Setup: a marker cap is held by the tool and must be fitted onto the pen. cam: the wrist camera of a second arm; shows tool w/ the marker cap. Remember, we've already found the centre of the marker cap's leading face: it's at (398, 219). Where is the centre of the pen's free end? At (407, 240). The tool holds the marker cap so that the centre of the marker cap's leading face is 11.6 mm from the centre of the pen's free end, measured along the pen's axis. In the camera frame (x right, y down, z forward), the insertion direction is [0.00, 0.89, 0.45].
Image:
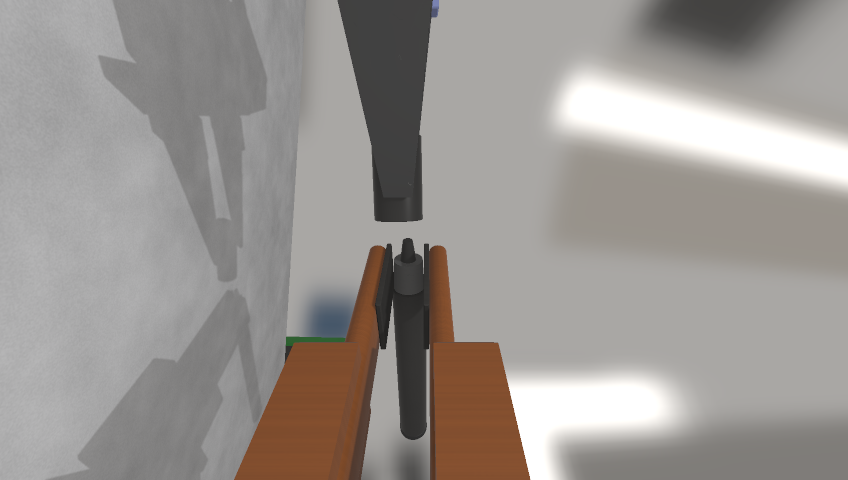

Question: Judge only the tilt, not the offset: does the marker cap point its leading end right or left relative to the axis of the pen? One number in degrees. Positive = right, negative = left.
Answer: -1

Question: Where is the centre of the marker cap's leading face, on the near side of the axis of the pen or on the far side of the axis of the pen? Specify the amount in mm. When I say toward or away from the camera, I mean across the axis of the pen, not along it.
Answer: 4.4 mm to the near side

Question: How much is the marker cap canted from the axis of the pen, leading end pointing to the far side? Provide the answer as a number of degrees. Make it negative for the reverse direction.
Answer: -18

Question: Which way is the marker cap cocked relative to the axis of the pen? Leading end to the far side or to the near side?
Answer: near side

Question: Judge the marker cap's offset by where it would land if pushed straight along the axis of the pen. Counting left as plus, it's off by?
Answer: 3.4 mm

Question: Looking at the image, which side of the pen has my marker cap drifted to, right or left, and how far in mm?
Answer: Left, 3.4 mm
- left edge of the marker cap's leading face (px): (374, 220)
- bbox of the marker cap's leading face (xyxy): [374, 217, 422, 222]
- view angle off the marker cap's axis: 85°
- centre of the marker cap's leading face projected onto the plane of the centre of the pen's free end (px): (399, 245)
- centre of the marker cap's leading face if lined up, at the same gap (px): (406, 215)
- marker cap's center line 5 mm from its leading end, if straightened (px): (398, 208)
